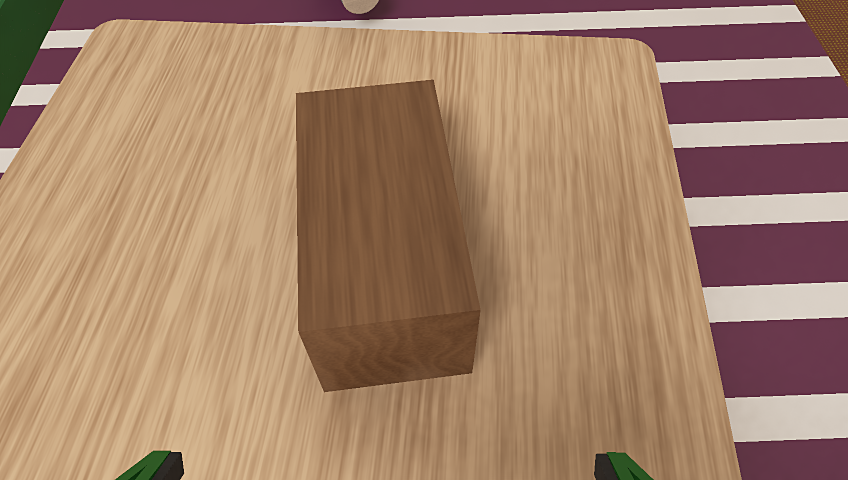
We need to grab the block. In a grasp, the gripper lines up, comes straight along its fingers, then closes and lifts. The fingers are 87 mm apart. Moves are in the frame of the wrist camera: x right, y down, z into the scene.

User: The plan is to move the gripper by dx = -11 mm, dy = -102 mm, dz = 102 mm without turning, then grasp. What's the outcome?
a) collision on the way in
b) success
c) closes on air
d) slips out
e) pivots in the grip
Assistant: c

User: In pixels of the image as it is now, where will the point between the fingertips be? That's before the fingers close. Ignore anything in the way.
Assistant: (374, 95)

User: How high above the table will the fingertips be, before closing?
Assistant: 87 mm
